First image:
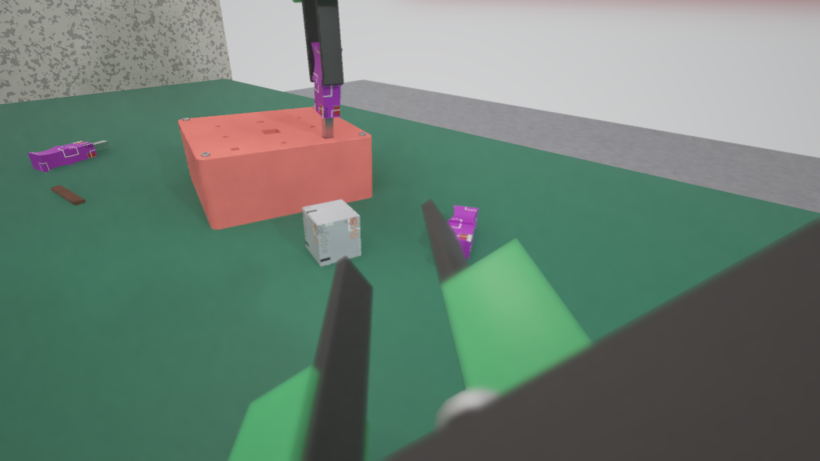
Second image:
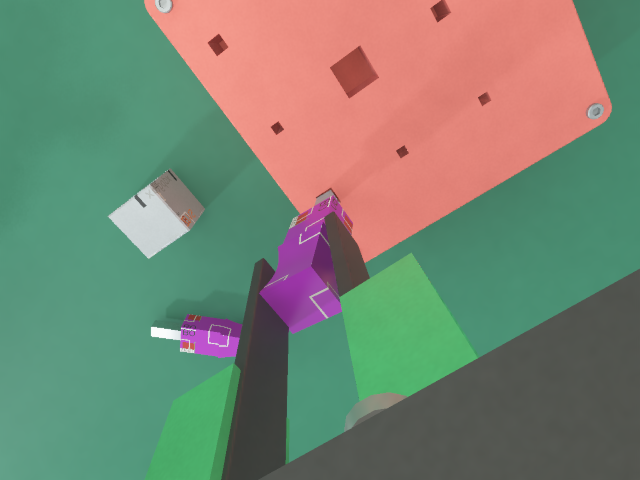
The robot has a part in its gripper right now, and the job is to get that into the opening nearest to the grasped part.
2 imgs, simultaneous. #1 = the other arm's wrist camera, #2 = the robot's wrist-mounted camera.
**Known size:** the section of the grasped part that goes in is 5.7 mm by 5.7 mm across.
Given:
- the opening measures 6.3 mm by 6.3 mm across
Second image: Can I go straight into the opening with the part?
Not yet. Swing the part's rear end 7° to the right and 5° nearer to the camera, pivoting on its tip. Then push it straight in.
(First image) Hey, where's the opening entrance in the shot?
[327, 137]
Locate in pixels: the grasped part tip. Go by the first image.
[327, 136]
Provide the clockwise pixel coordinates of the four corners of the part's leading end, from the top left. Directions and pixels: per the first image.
[321, 135], [330, 134], [333, 137], [325, 138]
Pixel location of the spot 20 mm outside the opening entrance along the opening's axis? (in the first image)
[325, 105]
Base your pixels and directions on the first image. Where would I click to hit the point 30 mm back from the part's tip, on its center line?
[327, 90]
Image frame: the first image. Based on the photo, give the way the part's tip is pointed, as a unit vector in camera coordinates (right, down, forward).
[-0.10, 0.81, 0.58]
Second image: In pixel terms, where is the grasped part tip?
[328, 200]
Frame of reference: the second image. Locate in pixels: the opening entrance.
[328, 199]
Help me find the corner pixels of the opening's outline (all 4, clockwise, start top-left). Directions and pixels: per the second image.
[315, 197], [330, 187], [341, 202], [325, 211]
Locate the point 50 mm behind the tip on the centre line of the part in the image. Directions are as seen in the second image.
[305, 287]
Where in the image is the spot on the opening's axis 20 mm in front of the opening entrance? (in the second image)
[329, 222]
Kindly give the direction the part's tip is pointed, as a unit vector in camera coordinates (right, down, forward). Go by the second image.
[0.13, -0.49, 0.86]
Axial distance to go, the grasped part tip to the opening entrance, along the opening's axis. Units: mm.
1 mm
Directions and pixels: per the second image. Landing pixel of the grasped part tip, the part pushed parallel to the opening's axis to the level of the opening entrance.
[328, 199]
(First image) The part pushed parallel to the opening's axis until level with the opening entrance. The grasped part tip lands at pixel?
[327, 137]
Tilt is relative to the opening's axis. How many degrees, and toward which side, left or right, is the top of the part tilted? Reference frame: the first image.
3 degrees, right
